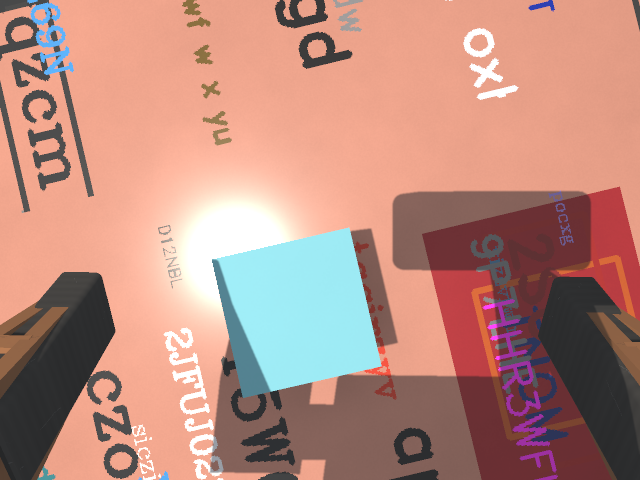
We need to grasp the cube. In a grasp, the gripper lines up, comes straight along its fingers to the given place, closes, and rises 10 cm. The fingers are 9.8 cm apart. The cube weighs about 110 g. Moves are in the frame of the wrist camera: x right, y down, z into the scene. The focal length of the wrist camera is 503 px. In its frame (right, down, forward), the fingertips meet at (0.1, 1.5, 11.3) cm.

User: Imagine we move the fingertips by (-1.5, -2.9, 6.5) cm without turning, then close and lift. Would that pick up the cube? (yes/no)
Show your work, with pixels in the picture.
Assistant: Open fingertips: (142, 198) and (418, 200)
Their height above the table: 4.4 cm
Way in: clear.
The fingers overlap it by 0.9 cm from their tips.
They meet a corner or a slope.
That's too steep for friction to hold.
Answer: no
